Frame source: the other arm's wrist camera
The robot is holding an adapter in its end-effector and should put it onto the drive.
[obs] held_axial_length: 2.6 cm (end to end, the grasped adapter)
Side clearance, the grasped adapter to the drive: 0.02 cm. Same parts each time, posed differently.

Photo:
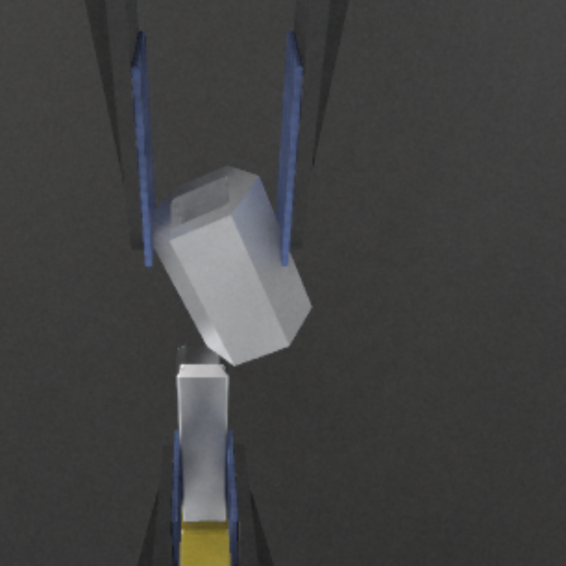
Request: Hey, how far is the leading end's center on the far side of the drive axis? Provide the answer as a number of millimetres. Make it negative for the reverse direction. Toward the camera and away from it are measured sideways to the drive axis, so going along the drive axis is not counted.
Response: +0.7
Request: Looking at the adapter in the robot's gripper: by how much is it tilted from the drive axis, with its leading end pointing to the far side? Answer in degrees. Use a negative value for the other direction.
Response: +4.2

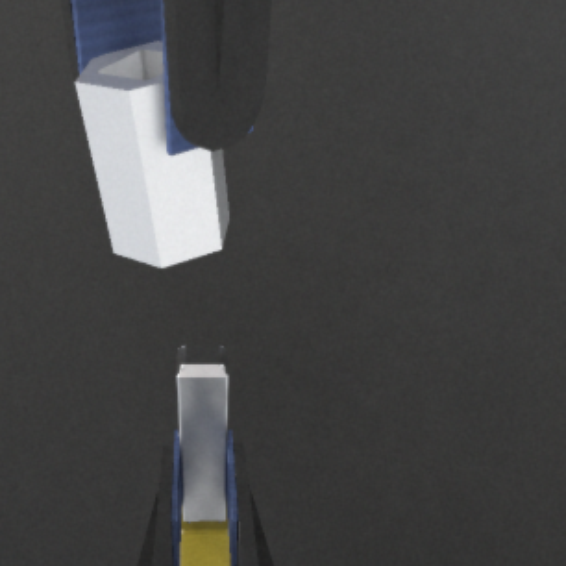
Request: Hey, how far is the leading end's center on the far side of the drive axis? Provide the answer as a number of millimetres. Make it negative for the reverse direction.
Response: -1.0
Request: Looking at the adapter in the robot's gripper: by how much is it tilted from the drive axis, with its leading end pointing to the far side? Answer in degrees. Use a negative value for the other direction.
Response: +3.0

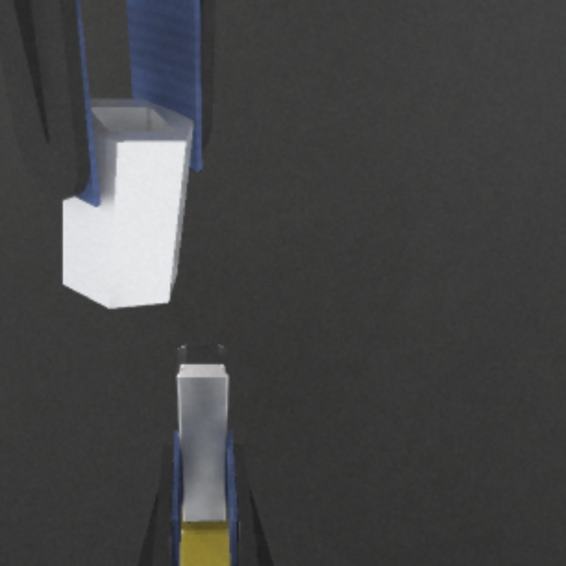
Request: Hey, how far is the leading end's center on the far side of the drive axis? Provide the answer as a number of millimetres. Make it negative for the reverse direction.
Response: -0.8
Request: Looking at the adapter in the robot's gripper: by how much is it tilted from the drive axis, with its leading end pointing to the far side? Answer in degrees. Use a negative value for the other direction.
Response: +0.9

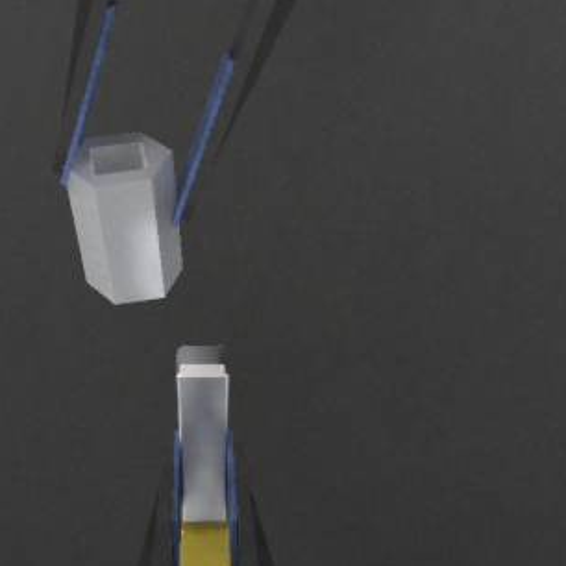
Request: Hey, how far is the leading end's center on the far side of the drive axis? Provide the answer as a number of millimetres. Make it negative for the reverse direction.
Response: +28.2
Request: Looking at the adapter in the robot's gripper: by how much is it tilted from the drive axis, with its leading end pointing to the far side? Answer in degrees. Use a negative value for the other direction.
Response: +8.9

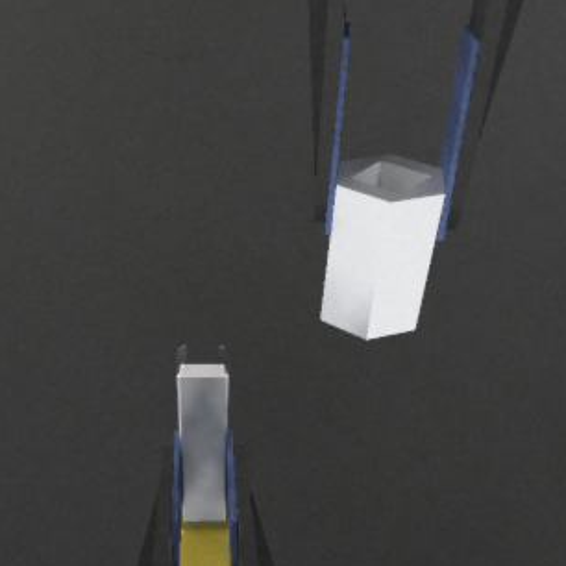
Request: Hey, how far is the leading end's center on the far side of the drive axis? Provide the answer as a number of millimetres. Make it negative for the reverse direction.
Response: +13.5
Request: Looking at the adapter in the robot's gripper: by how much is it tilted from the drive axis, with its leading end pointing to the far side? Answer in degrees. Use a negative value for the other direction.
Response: +1.9

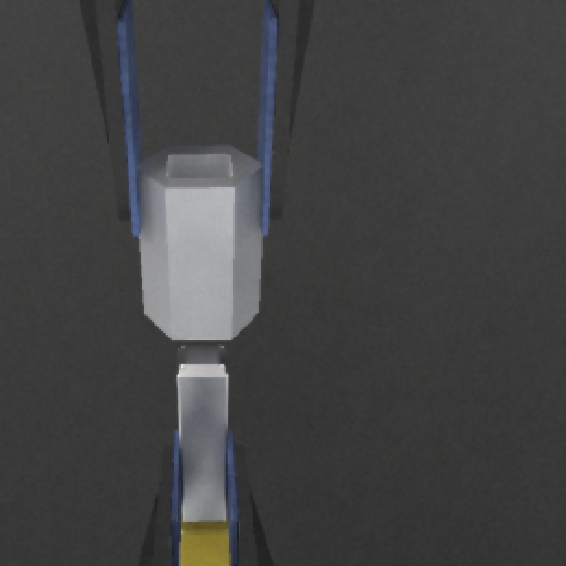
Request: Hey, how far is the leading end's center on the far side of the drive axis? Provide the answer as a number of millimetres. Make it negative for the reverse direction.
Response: 0.0
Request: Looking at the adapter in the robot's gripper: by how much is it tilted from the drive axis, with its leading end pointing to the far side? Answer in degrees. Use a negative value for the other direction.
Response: 0.0
